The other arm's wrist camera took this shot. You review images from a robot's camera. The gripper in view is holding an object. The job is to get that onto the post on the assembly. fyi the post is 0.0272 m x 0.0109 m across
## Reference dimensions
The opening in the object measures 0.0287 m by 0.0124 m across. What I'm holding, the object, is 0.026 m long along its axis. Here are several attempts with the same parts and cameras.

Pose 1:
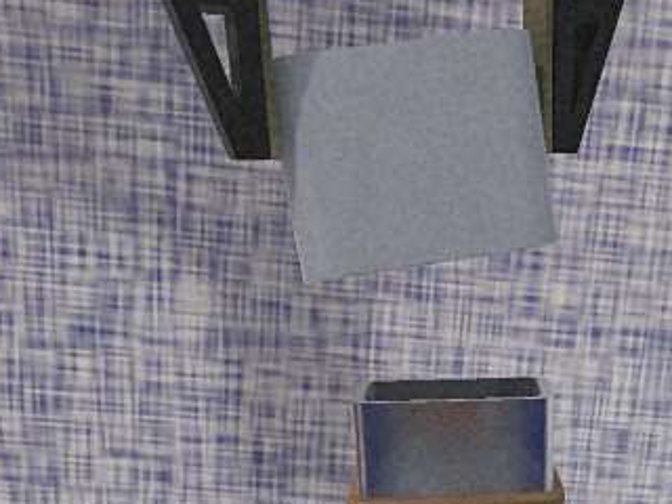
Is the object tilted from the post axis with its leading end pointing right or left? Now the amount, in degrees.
8° right
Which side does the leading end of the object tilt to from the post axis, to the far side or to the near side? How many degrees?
8° to the near side
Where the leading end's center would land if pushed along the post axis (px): [435, 389]
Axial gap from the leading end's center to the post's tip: 17.3 mm

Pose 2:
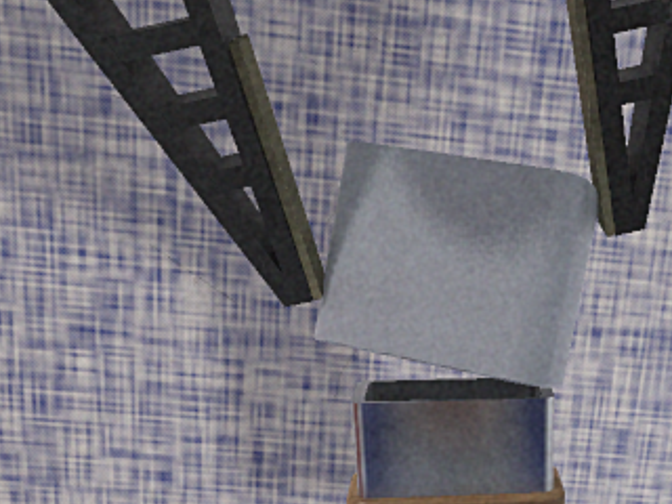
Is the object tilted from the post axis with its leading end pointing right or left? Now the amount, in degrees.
12° left
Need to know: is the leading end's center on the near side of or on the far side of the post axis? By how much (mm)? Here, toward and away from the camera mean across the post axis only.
1.7 mm to the near side
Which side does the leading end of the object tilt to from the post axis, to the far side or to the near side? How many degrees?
12° to the near side
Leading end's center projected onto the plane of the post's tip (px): [440, 392]
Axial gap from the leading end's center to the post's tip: 4.3 mm

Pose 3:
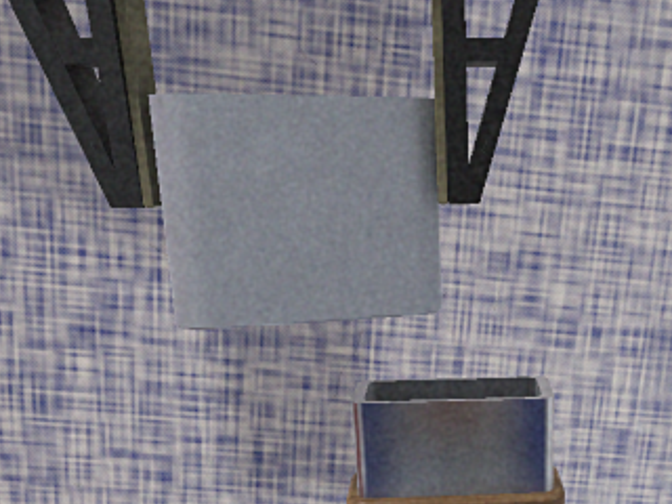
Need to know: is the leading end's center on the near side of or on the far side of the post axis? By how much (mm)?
1.2 mm to the near side
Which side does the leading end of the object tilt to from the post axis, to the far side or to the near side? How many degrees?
3° to the near side
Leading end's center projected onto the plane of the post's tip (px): [318, 398]
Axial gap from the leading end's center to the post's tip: 11.7 mm

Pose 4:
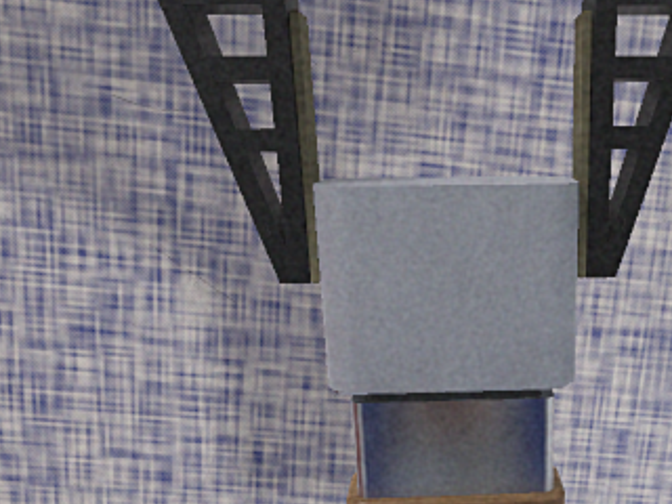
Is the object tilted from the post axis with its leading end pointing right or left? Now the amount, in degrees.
0°
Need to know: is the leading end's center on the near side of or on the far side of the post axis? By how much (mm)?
0.0 mm
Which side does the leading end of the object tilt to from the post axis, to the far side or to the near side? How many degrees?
0°
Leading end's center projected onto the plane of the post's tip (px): [453, 388]
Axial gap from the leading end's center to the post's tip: 2.0 mm

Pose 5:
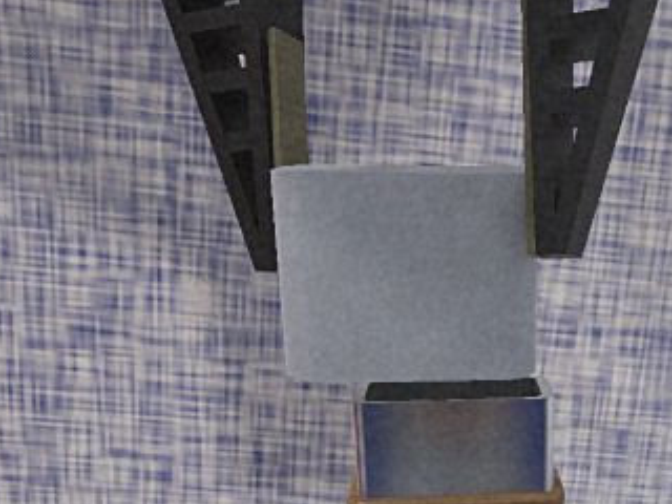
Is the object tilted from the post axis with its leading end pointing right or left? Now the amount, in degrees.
1° left
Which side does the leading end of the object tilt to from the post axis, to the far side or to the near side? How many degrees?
0°
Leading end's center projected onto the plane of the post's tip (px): [414, 389]
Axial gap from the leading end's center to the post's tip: 3.6 mm

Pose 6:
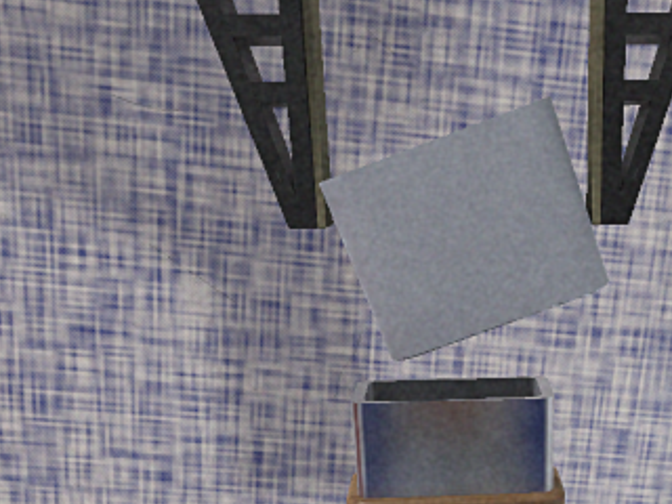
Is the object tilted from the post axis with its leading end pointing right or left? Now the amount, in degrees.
19° right
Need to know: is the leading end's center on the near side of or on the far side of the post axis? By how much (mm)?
9.5 mm to the far side
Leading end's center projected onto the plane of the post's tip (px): [499, 369]
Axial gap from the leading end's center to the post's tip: 8.3 mm

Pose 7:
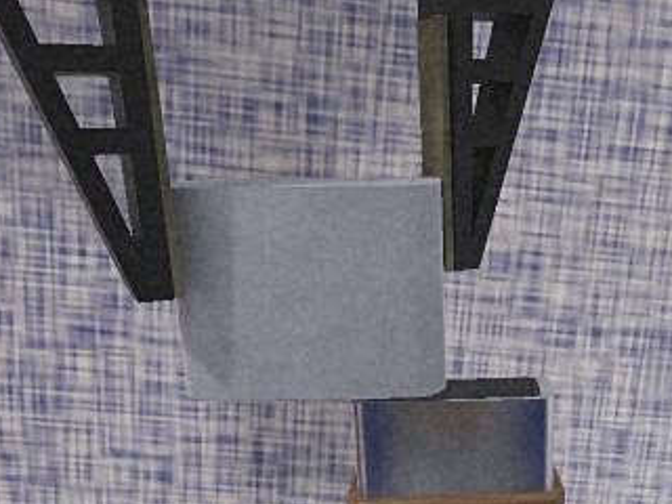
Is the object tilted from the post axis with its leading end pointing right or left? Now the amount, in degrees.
0°
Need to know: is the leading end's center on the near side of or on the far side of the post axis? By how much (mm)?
1.2 mm to the near side
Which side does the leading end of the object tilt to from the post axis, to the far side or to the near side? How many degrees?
0°
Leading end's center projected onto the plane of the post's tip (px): [324, 397]
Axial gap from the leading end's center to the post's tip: 2.2 mm
